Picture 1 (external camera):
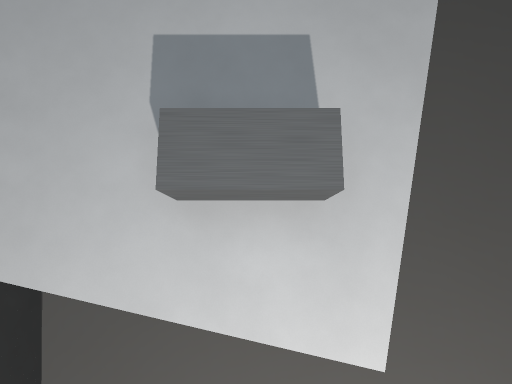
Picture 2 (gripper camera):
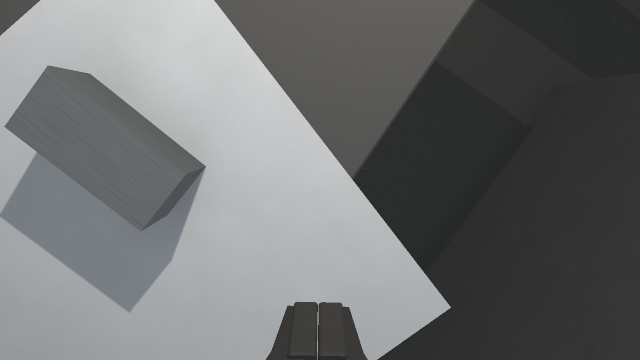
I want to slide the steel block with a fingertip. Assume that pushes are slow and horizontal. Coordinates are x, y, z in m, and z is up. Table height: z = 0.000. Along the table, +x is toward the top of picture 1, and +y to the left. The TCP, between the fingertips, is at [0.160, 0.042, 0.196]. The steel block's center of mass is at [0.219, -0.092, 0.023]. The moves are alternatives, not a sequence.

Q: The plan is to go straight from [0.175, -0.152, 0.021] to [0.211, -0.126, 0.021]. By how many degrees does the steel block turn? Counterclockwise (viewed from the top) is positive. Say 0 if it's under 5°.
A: 20

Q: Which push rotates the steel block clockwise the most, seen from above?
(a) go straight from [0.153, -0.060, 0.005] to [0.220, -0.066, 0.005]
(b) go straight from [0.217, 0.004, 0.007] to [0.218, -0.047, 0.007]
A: (a)

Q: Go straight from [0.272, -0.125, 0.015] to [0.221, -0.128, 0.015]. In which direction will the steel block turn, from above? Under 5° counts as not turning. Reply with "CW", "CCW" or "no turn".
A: CW
